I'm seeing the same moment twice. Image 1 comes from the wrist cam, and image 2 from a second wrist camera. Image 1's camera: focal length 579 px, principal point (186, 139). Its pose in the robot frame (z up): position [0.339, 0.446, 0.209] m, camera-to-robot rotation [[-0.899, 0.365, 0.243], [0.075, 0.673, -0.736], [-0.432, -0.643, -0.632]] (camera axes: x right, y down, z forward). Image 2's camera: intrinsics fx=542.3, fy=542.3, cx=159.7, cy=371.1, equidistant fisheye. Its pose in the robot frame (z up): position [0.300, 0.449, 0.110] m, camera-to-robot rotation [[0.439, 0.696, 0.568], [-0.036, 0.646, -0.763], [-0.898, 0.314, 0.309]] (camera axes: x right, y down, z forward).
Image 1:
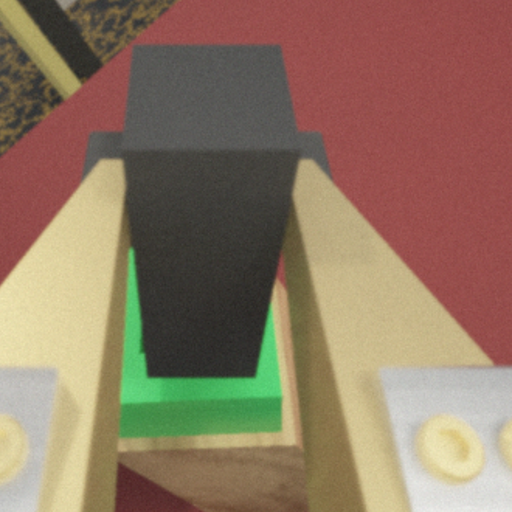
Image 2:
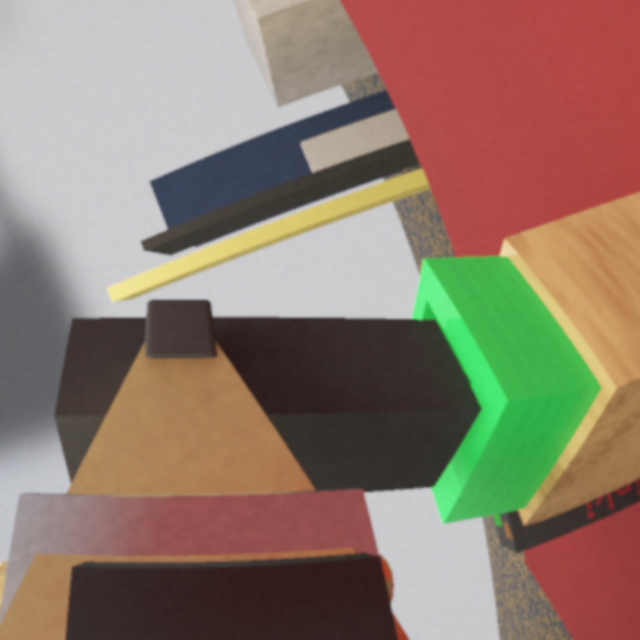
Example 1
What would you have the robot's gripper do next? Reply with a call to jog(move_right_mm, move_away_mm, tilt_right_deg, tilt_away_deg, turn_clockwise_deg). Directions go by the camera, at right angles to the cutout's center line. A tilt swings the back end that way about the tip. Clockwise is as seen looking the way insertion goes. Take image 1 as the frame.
jog(-0.9, 8.6, -6, 1, 0)
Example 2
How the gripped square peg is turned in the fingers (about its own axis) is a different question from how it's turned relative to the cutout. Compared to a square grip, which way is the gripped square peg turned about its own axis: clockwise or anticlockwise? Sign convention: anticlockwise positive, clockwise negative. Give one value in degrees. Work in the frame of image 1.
0
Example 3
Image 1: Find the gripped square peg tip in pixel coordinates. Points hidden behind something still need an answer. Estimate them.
(200, 327)
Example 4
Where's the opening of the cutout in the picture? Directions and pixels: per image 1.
(191, 302)
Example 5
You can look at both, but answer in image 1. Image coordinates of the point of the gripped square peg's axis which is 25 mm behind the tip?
(202, 268)
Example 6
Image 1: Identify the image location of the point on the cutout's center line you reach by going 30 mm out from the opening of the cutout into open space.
(177, 230)
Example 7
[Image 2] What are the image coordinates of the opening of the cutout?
(434, 381)
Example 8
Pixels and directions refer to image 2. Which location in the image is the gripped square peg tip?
(437, 404)
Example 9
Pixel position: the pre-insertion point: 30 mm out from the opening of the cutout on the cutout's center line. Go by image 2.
(302, 394)
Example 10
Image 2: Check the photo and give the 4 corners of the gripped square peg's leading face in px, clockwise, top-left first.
(436, 319), (482, 408), (434, 487), (402, 400)
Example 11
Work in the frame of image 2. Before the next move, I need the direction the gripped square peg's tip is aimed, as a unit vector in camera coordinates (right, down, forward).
[1.00, -0.01, -0.01]
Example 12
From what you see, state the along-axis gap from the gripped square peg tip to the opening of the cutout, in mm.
3
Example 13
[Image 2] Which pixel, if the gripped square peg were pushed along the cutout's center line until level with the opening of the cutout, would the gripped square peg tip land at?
(450, 402)
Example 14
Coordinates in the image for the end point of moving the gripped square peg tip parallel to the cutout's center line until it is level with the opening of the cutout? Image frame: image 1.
(201, 333)
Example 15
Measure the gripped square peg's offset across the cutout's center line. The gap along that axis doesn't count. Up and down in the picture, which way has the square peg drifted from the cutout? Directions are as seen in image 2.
Down
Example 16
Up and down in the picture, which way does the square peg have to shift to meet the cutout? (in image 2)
Up
